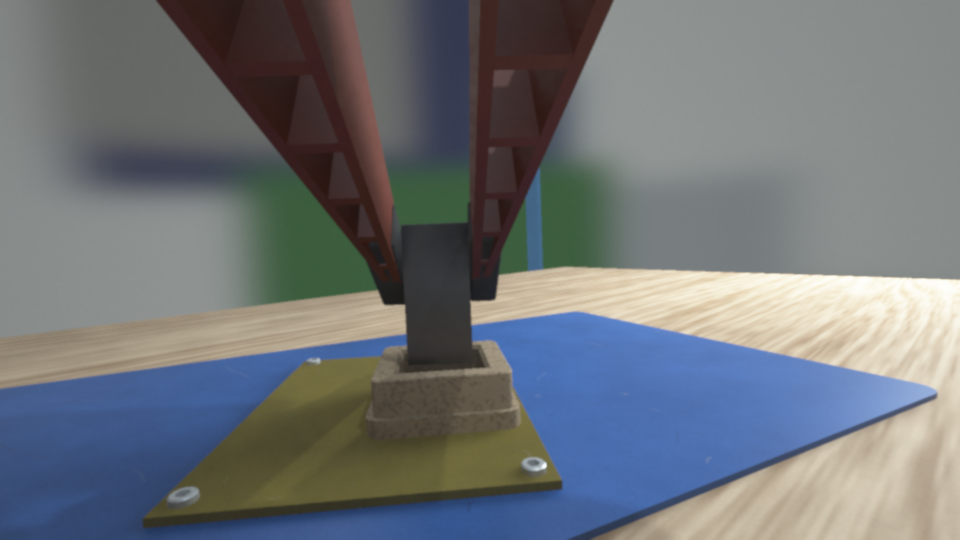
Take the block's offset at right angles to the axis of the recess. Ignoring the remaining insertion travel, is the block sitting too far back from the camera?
Yes.
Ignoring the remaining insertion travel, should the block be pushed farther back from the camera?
No.
